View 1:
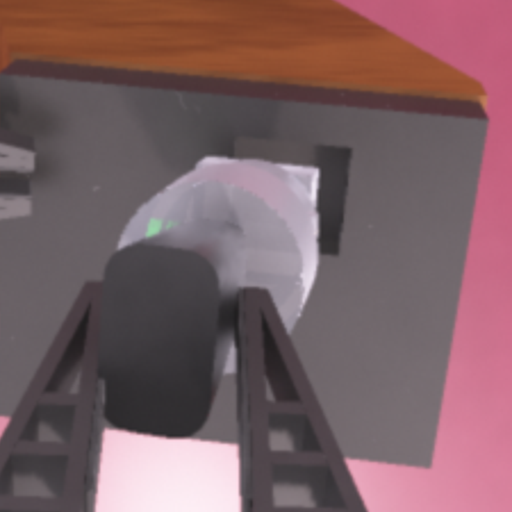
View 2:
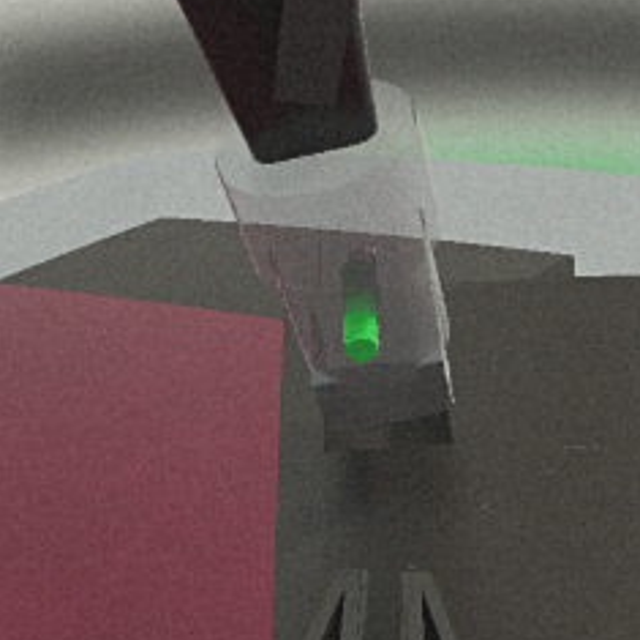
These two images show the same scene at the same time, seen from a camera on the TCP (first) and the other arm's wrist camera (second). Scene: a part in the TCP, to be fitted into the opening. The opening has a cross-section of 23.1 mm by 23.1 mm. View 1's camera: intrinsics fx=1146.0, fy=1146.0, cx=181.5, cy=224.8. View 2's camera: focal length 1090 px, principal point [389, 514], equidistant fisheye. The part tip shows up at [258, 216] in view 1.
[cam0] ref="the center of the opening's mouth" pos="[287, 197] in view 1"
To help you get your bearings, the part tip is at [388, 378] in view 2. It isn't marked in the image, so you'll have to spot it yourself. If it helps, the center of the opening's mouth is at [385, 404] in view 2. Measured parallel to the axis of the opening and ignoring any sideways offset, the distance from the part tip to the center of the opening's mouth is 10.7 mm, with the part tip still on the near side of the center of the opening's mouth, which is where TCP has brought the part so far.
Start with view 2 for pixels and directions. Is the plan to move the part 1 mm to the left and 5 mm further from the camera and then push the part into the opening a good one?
Not yet. Tilt the part's rear end 9 deg to the right and 6 deg further from the camera, pivoting on its tip. Then make that move, and guide it straight in.

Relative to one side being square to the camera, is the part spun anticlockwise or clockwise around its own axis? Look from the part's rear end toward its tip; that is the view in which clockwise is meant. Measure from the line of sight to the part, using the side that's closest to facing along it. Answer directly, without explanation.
clockwise

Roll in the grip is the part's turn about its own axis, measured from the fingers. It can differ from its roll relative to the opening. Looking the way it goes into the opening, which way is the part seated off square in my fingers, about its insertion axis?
Clockwise
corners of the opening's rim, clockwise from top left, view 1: [235, 136], [352, 147], [339, 256], [226, 244]
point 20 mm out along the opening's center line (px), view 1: [283, 232]
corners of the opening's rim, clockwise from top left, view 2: [323, 368], [443, 360], [453, 443], [323, 452]
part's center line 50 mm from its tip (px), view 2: [318, 145]
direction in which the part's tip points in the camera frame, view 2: [0.20, 0.58, 0.79]
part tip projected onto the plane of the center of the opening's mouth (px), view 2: [391, 423]
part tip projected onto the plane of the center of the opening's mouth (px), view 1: [261, 198]

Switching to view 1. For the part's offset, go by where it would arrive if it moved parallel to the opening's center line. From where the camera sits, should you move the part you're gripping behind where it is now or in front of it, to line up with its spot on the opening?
In front

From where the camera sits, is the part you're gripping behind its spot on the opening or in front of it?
Behind

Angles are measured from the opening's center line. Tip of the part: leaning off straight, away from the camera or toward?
Away

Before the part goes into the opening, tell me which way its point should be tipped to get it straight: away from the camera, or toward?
Toward

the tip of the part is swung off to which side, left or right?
right

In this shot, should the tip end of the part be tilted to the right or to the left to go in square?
It should be tilted to the left.
